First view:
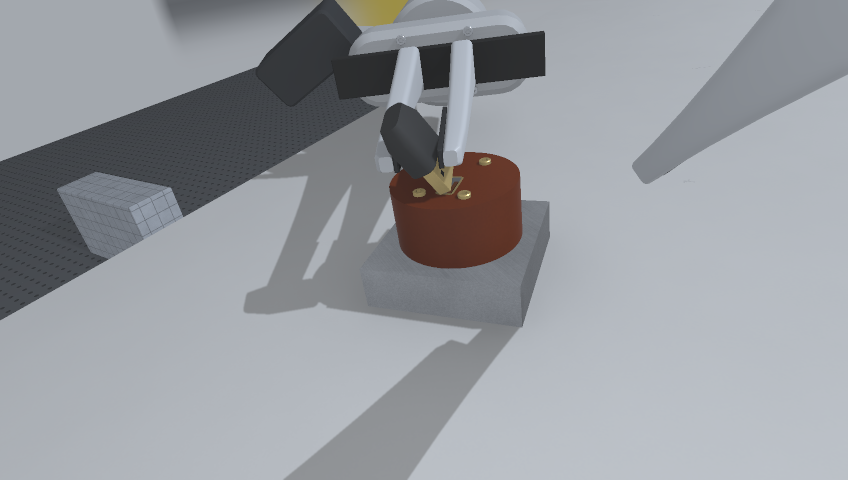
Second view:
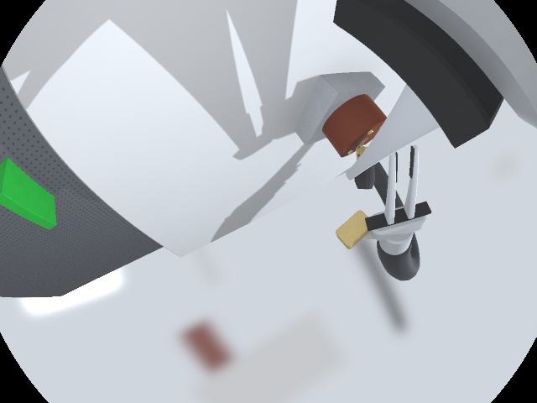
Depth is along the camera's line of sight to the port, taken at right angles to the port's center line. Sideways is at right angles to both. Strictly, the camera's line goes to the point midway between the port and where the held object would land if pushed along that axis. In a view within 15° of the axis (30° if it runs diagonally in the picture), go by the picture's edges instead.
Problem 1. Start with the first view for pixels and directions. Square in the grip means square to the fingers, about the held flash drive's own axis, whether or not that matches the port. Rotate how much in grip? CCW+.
+6°

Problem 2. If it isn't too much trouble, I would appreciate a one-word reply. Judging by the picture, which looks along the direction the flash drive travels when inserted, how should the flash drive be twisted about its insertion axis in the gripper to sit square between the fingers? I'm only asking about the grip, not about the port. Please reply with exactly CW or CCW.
CCW

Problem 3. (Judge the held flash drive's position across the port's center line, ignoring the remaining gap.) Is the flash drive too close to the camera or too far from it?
Too close

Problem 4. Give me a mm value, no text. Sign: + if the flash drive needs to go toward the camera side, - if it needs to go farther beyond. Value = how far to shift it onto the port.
-2.0

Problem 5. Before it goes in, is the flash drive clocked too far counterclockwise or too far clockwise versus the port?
counterclockwise

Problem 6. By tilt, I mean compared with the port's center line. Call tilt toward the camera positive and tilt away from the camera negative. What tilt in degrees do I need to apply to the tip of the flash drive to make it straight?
+14°

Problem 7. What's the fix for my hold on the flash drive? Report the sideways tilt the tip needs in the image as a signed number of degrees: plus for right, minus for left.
-28°

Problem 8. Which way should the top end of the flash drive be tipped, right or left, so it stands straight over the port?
It should be tipped right.

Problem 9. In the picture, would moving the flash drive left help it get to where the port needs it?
No

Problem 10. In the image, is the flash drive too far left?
Yes

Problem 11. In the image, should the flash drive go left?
No
